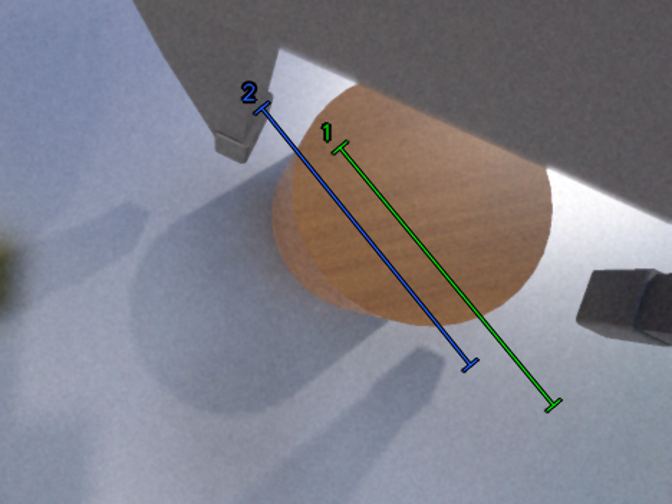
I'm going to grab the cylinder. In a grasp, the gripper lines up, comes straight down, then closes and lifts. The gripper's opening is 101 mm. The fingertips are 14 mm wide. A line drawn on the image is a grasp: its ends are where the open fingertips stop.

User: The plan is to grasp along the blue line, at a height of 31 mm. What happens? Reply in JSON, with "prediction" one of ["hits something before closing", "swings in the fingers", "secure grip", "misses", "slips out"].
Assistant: {"prediction": "secure grip"}
